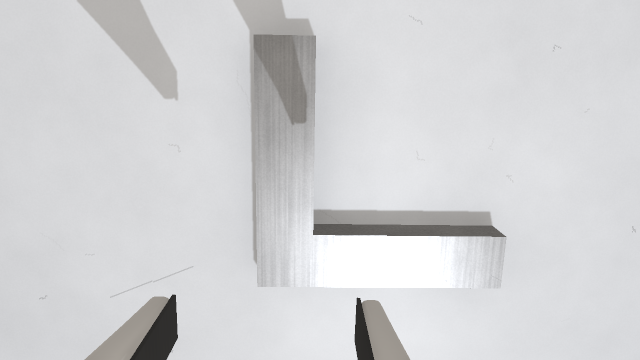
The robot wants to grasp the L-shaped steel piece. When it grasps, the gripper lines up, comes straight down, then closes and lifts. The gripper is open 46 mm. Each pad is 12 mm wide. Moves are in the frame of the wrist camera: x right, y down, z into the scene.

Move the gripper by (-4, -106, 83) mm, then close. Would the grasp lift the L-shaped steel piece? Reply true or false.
false
